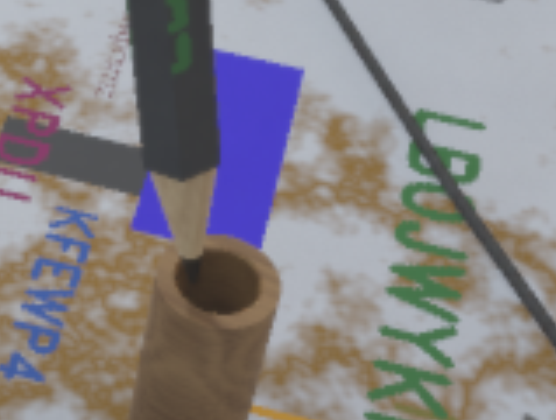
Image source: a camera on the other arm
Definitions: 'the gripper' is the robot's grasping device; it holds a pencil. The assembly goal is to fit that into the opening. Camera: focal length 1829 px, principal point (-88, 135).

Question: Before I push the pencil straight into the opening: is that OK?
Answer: No. Swing the pencil's top 11° right, pivoting on its bottom. Shift the pencil 3.0 mm right and 1.2 mm farther from the camera. Then slide it straight in.
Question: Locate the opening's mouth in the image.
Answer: (218, 280)
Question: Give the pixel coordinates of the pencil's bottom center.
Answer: (193, 280)
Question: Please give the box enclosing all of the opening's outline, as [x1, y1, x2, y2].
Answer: [176, 248, 261, 312]
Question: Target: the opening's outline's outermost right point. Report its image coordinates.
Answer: (260, 289)
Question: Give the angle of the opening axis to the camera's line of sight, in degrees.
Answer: 42
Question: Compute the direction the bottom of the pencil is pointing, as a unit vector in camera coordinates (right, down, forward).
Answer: [0.16, 0.73, 0.66]
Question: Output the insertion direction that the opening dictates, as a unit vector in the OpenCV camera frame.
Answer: [-0.03, 0.71, 0.70]
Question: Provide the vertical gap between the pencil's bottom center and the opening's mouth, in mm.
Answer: 0.2
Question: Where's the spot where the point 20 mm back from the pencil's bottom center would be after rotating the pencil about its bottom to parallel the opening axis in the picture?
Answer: (217, 167)
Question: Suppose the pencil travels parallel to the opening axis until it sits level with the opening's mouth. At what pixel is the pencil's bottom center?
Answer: (192, 281)
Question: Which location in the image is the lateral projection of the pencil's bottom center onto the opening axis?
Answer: (218, 278)
